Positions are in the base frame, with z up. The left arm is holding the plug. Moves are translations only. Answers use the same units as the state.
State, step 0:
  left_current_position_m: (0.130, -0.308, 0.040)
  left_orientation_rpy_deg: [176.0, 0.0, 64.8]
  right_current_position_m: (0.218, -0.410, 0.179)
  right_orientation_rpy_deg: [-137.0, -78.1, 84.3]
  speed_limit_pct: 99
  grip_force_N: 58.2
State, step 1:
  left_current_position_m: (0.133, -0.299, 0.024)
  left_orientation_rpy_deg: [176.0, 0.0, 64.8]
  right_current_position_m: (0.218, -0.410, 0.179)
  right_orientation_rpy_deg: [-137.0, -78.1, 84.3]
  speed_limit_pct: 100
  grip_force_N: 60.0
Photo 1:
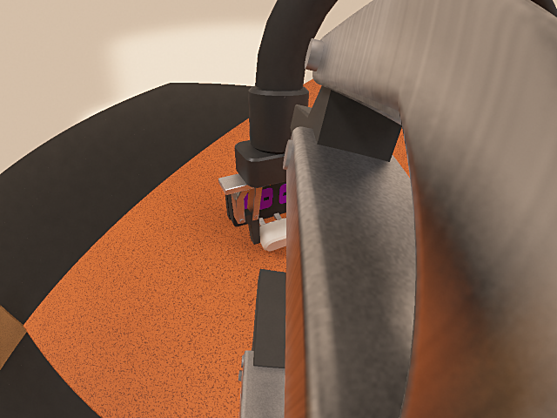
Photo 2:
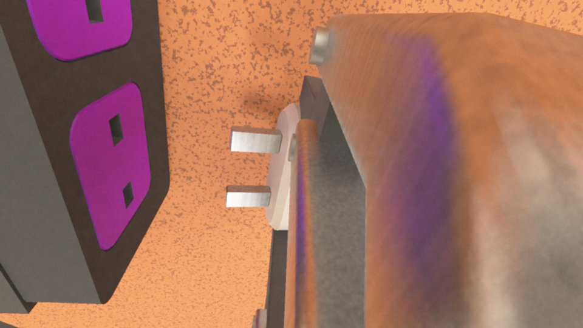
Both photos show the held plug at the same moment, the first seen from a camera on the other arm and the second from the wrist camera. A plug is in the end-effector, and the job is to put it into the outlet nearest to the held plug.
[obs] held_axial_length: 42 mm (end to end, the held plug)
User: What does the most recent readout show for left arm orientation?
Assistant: [176.0, 0.0, 64.8]

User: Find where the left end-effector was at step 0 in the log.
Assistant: (0.130, -0.308, 0.040)

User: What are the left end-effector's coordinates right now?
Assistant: (0.133, -0.299, 0.024)
